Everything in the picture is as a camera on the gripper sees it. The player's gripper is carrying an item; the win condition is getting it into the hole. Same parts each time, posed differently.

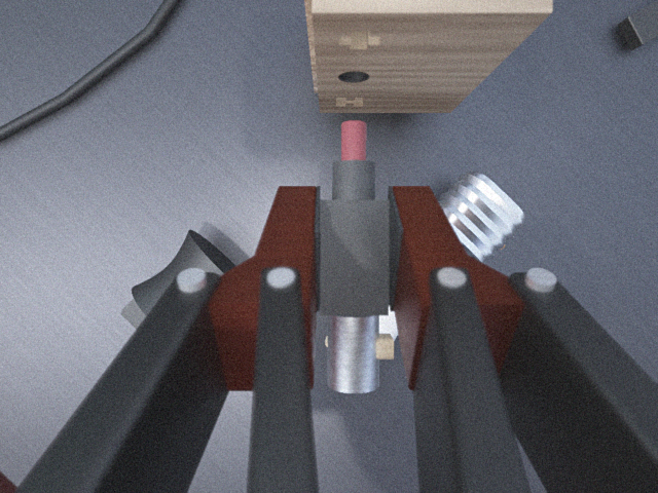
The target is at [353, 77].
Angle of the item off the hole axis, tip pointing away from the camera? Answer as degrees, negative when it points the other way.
0
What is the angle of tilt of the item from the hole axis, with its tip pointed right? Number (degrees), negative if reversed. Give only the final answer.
0
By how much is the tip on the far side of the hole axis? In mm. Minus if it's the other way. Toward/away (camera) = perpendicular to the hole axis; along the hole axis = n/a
0

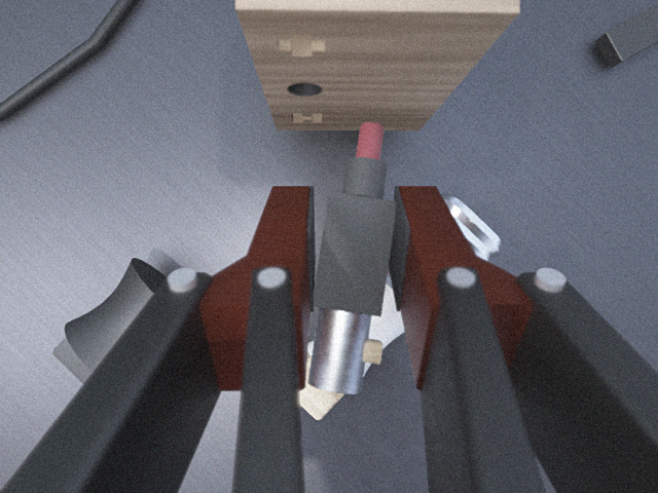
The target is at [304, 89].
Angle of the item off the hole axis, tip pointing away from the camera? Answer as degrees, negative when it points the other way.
5
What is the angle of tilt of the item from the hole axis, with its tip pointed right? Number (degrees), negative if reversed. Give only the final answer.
9
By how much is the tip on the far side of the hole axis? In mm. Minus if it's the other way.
16

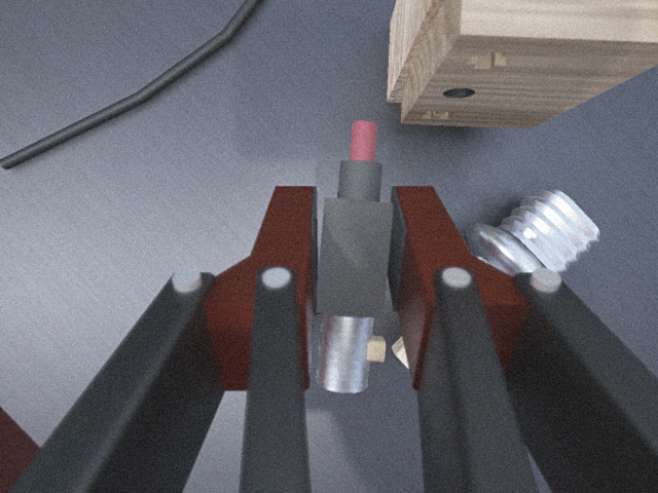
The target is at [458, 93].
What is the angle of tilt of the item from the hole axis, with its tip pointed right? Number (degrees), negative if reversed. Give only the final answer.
3
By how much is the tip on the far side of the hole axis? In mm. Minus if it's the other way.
-5

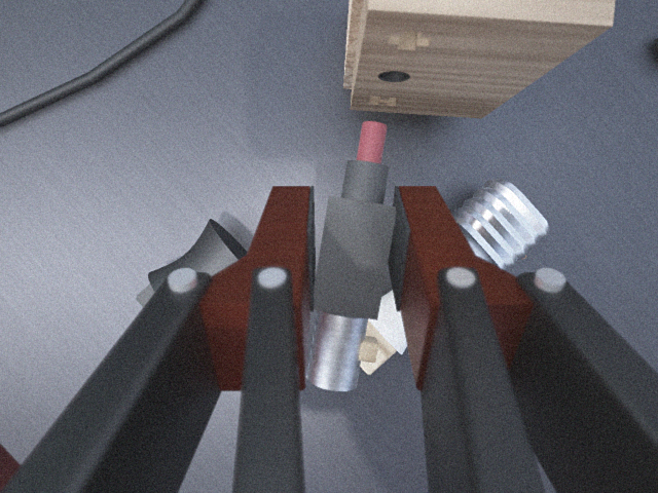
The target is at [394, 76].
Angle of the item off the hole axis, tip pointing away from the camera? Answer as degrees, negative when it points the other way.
0
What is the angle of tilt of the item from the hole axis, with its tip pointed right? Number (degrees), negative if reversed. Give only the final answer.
6
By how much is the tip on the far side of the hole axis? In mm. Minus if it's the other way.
0

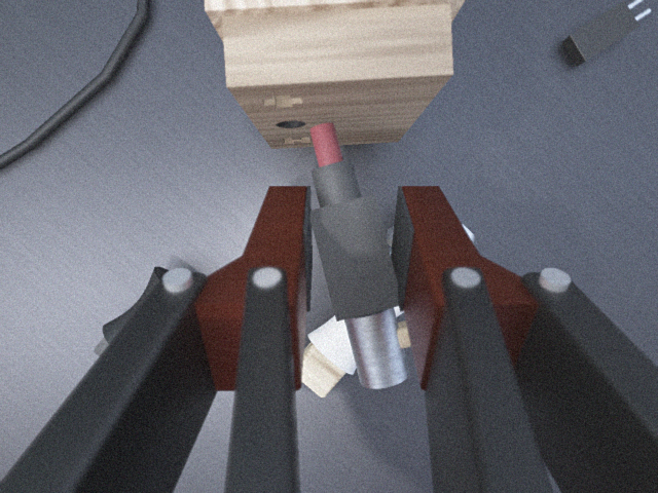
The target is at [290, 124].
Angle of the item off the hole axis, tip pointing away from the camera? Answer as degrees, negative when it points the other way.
-2
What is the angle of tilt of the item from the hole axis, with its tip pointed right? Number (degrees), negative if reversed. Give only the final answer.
-11
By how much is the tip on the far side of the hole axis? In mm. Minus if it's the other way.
-6
